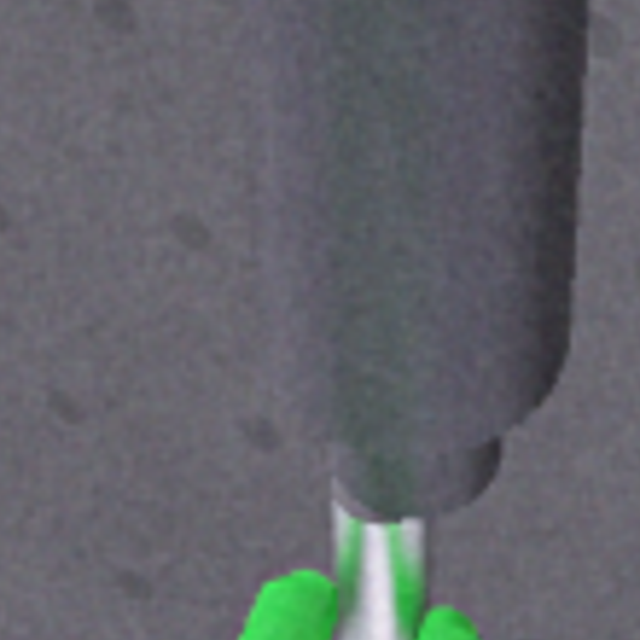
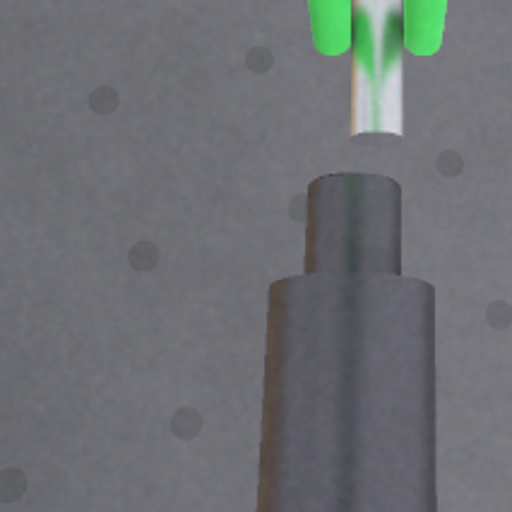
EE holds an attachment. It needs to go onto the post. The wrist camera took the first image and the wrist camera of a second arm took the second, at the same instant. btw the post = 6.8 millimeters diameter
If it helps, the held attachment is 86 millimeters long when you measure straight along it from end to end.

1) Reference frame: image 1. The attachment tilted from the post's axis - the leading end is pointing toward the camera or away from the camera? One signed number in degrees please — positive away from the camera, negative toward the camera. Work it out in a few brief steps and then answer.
If it were straight, the attachment would be seen about 37° from end-on
It's seen about 36° from end-on
Its tail end leans 37 - 36 = 1° toward the camera, so its leading end points away from the camera
So: +1
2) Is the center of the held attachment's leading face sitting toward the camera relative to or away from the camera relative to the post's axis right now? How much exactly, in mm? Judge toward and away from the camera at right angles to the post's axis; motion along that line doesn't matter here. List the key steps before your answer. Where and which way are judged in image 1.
Image 1: leading end at [415, 448], post at [383, 482]
Image 2: leading end at [354, 185], post at [376, 139]
Let g be the gap along the axis, d the offset away from image 1's camera, and s the offset to the right in image 1
s ≈ 2.1 mm
In image 1 it looks 2.1 mm out along the axis: 0.6 g + 0.8 d - 0.01 s = 2.1
In image 2 it looks 5.5 mm out along the axis: 0.95 g + 0.29 d + 0.1 s = 5.5
Solving: g = 6.2 mm, d = -2.0 mm
So: toward, 2.0 mm
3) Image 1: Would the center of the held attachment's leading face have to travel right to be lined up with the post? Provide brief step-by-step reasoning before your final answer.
Leading end at [415, 448], post at [383, 482]
Gap along the axis ≈ 6.2 mm
Pushed straight on, it lands at [416, 506]
Its miss has a component of 32.3 px right
Scale that way ≈ 15.13 px/mm
Offset = 32.3 / 15.13 = 2.1 mm
So: no
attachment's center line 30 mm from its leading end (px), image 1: [413, 130]
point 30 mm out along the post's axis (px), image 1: [377, 171]
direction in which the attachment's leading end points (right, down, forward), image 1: [-0.04, 0.74, 0.67]
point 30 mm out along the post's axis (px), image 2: [375, 395]
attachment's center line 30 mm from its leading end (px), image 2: [348, 453]
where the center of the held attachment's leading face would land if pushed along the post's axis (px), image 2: [355, 136]
